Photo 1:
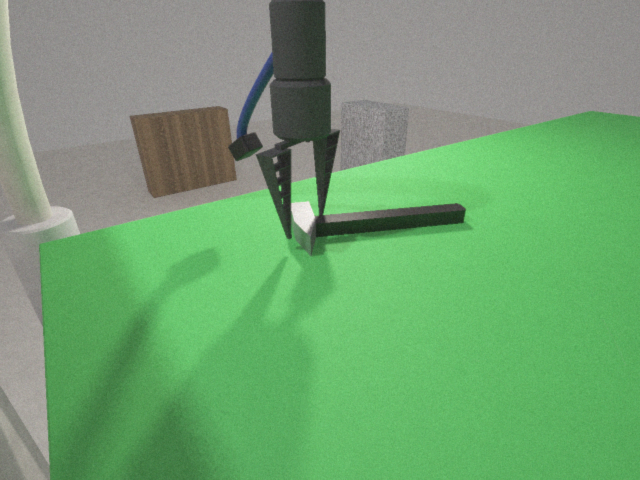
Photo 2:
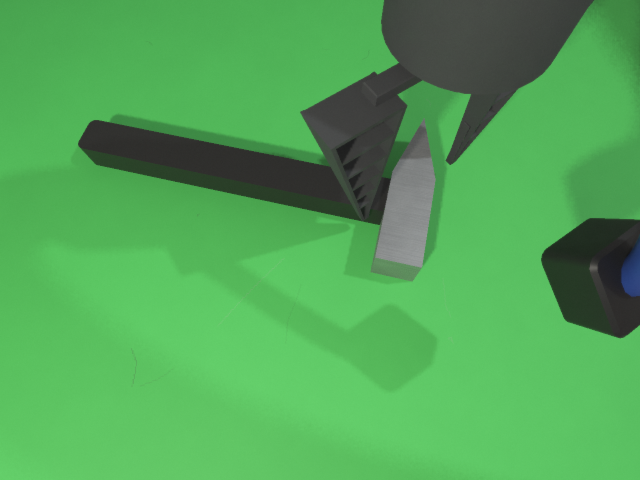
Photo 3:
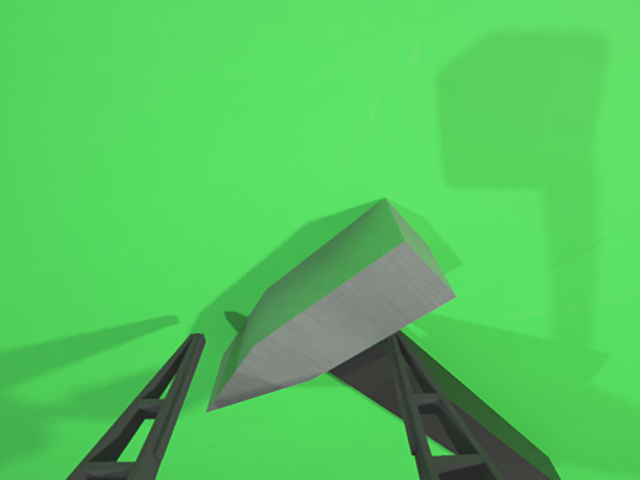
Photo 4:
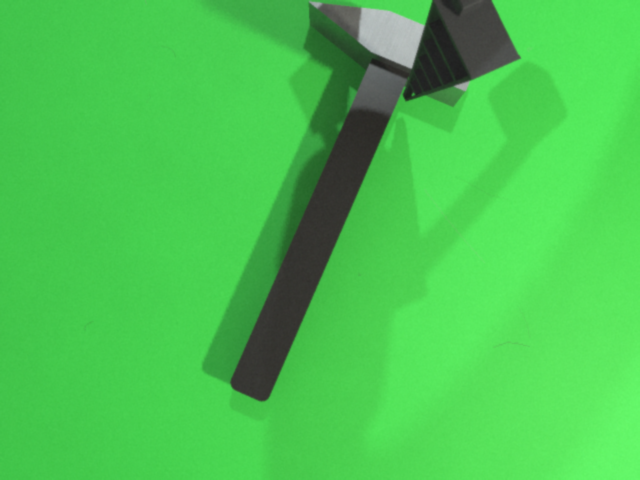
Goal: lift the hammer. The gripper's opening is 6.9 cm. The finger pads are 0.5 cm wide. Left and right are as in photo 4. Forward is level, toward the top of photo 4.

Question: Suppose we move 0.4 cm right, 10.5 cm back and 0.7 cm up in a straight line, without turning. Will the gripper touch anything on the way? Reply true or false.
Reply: true
